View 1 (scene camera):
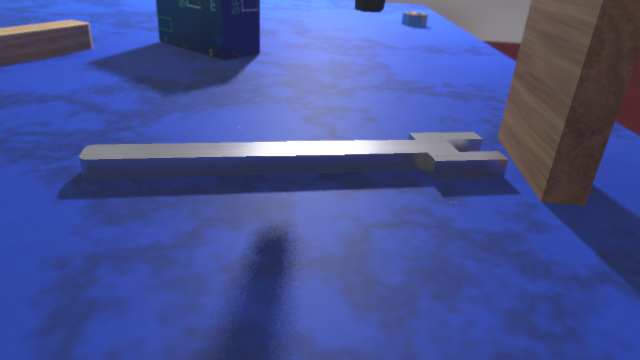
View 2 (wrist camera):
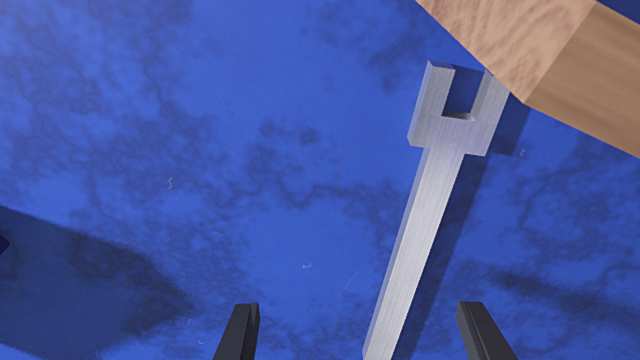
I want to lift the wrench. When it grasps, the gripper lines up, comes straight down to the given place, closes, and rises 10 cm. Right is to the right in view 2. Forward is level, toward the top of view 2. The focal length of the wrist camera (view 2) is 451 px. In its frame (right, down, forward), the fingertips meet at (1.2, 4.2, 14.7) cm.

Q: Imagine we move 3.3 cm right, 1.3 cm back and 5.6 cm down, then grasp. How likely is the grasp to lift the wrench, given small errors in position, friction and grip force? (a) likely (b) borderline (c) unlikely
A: a

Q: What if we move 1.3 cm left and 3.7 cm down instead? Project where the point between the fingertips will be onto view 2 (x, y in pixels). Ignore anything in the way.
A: (318, 239)

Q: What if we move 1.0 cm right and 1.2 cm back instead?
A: (386, 335)

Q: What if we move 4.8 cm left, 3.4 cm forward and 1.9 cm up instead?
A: (178, 269)

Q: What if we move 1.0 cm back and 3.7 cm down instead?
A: (350, 259)

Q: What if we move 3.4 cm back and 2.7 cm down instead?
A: (349, 317)

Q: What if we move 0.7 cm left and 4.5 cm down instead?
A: (334, 226)

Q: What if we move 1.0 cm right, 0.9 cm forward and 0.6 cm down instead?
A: (389, 276)
